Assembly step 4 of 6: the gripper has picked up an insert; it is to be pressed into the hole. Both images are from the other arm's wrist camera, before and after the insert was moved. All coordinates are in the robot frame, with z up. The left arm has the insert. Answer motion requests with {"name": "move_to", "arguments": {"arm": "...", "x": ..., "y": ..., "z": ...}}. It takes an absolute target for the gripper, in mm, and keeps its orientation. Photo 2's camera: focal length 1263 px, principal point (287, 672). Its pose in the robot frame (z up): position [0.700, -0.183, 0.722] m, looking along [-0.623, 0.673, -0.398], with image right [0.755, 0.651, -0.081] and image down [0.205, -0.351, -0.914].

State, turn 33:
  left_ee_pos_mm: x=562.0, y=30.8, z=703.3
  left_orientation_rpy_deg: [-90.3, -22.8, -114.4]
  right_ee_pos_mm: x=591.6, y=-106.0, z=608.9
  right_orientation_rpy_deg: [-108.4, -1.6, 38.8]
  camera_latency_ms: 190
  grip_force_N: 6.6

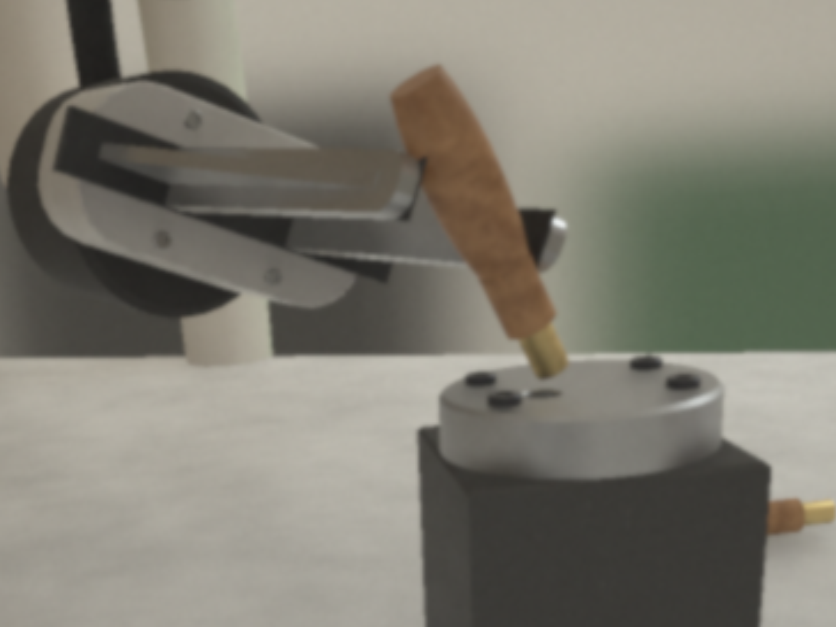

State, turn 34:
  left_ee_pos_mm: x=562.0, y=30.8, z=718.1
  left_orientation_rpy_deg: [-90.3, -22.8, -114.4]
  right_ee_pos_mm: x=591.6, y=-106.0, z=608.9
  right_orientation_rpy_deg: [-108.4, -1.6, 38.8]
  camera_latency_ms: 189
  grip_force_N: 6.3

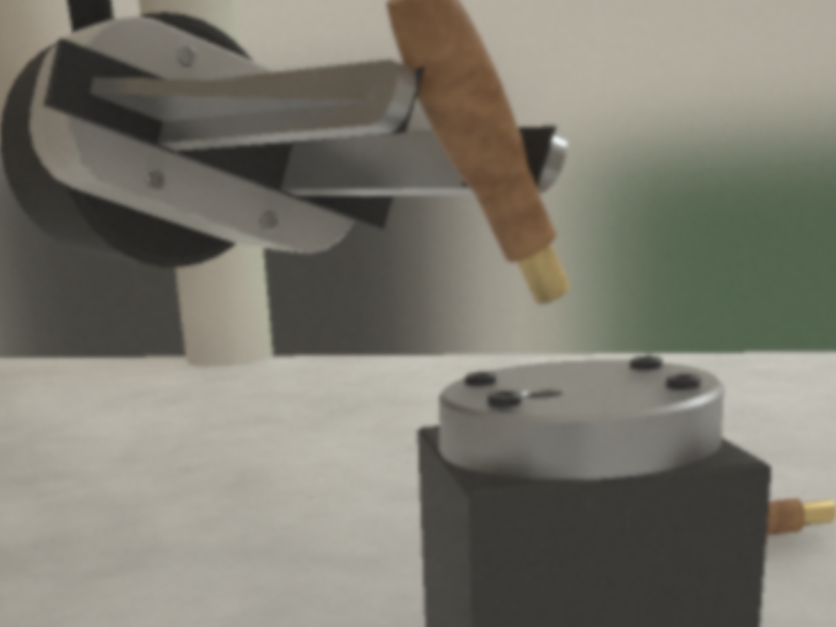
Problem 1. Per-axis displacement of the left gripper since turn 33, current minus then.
x=0.0, y=0.0, z=14.8
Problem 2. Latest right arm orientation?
[-108.4, -1.6, 38.8]
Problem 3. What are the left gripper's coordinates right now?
x=562.0, y=30.8, z=718.1
